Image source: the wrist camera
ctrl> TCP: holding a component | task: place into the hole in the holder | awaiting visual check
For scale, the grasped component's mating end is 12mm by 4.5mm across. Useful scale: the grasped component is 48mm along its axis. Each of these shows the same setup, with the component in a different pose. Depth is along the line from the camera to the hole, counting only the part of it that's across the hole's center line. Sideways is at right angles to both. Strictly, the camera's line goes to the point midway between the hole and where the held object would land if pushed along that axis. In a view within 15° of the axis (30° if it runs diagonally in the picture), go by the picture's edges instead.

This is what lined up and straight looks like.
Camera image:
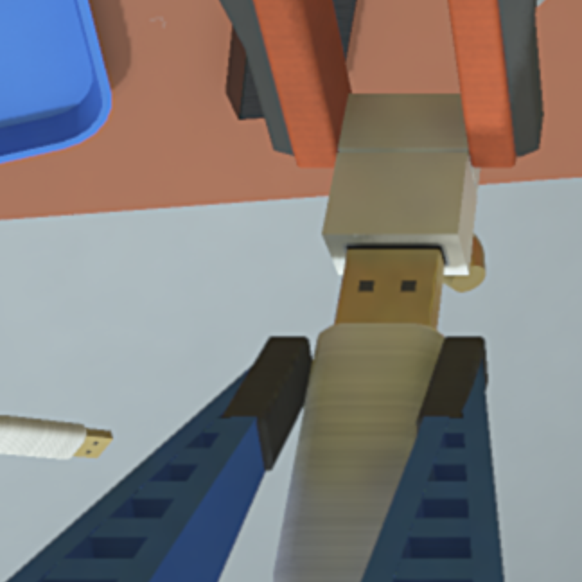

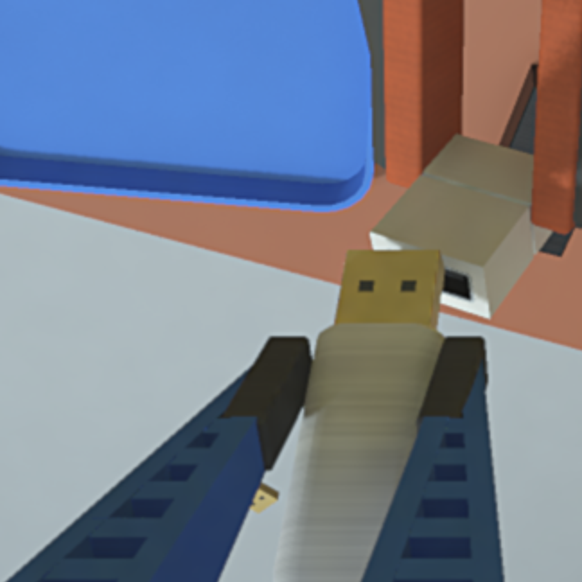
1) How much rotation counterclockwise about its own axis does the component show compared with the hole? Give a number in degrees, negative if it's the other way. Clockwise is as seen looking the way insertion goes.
-2.1

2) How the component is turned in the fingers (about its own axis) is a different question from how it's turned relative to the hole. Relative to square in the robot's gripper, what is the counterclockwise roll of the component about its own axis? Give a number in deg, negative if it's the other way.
0.0

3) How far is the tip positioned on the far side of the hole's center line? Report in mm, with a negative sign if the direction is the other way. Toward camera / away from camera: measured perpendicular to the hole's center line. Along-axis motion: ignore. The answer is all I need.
-4.4

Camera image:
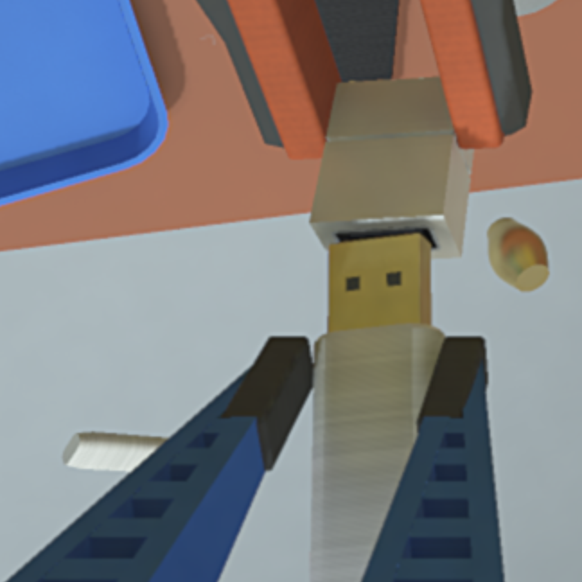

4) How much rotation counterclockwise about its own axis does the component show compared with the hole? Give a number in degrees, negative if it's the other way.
2.6

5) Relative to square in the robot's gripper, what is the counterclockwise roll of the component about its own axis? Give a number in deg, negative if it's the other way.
7.5

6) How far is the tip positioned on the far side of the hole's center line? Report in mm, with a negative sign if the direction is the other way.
-2.1

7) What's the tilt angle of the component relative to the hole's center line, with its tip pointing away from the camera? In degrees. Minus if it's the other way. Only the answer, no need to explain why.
-13.4

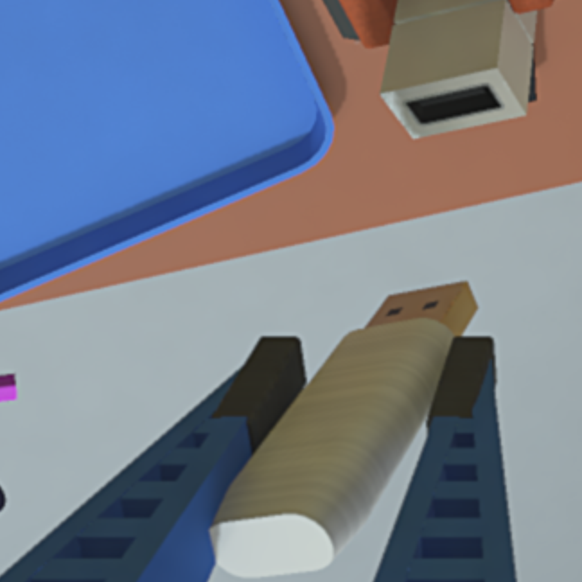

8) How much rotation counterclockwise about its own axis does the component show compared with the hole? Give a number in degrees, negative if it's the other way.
1.3

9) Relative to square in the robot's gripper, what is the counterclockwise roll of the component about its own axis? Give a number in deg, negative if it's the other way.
16.5

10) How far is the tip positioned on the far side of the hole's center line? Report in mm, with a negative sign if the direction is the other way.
12.8

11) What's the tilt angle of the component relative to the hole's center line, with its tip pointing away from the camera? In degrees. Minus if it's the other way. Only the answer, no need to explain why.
24.5

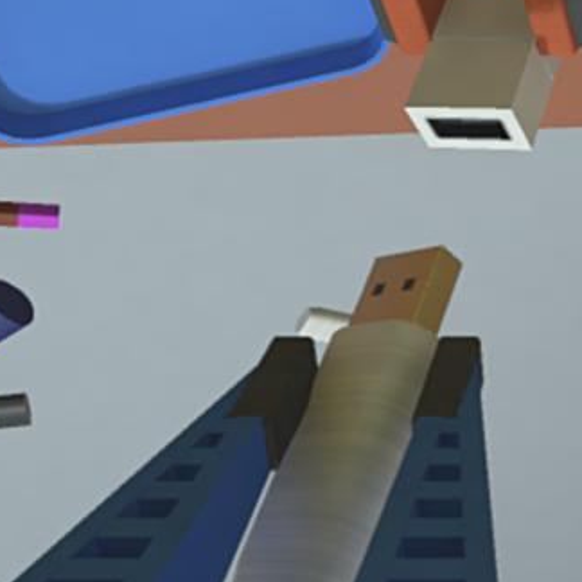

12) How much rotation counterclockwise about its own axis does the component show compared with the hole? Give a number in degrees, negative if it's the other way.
18.8

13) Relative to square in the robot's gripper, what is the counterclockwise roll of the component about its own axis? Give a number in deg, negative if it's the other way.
31.3

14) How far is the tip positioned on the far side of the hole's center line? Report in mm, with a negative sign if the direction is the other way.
-11.7

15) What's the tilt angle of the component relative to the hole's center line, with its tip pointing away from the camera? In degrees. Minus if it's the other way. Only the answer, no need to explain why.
2.3

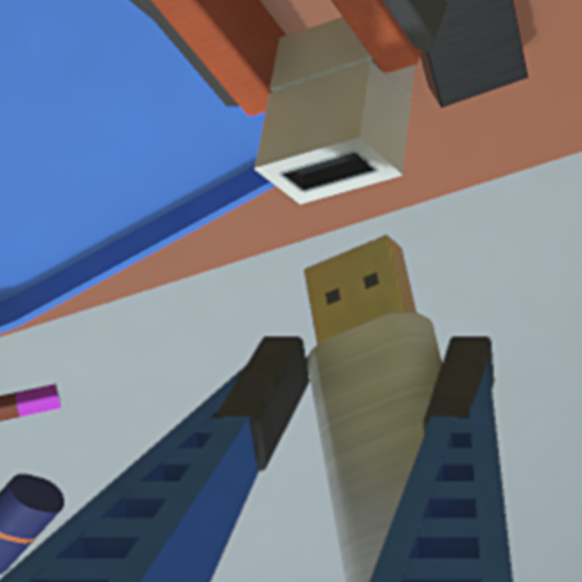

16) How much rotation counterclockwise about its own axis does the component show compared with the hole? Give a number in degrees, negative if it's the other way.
-7.9

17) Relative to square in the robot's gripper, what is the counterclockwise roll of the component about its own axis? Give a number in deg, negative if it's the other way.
15.1

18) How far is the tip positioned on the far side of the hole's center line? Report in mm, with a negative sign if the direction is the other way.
-4.4

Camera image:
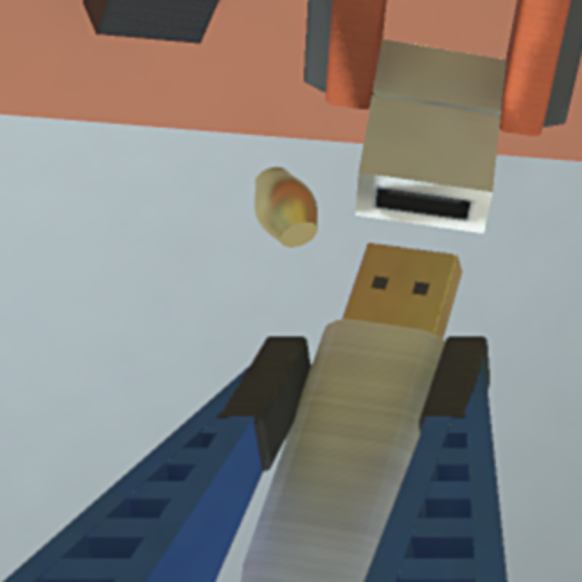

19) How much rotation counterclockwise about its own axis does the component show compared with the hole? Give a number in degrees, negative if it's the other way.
14.4

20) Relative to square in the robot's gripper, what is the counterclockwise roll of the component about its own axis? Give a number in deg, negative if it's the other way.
0.2

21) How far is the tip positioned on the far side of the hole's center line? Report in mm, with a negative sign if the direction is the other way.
0.0

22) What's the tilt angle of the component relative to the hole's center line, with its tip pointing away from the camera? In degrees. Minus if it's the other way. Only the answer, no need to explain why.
-4.5

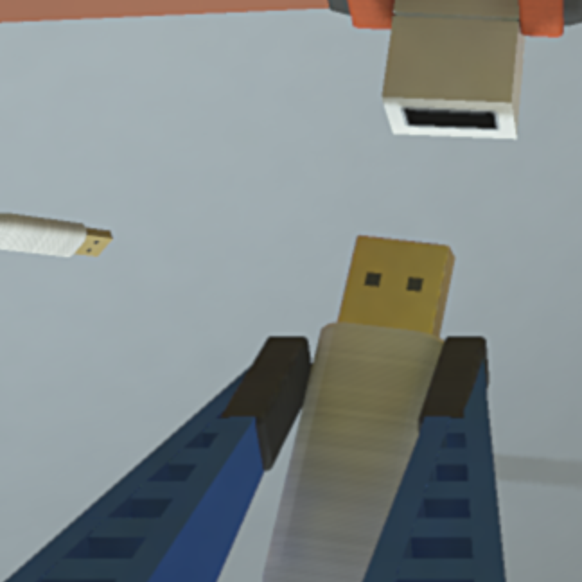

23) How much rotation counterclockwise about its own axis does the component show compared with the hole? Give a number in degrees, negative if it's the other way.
2.7

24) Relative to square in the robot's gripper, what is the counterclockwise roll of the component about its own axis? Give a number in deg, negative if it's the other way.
0.4

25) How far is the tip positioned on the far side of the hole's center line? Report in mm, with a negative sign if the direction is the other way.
-2.9

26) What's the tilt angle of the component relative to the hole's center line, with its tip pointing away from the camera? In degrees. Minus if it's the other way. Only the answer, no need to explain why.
-5.0
